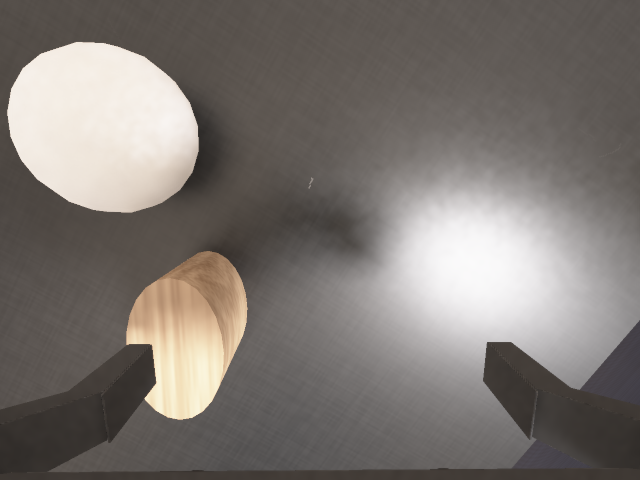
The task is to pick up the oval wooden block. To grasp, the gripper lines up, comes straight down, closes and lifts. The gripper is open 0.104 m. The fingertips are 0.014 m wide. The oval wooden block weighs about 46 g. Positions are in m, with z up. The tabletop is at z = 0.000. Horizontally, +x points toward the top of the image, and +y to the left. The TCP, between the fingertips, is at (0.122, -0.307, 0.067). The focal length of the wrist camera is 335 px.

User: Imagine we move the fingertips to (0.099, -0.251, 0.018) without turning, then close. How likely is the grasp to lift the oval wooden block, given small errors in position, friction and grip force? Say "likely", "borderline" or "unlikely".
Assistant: likely

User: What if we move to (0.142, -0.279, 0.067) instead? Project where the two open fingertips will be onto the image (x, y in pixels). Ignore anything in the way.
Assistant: (54, 305) and (397, 303)

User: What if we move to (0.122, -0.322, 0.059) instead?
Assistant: (210, 351) and (520, 349)

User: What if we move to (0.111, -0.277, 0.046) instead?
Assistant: (103, 362) and (376, 360)

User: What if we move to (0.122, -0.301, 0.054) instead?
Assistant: (154, 343) and (449, 341)

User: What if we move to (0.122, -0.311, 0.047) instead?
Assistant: (191, 333) and (469, 331)
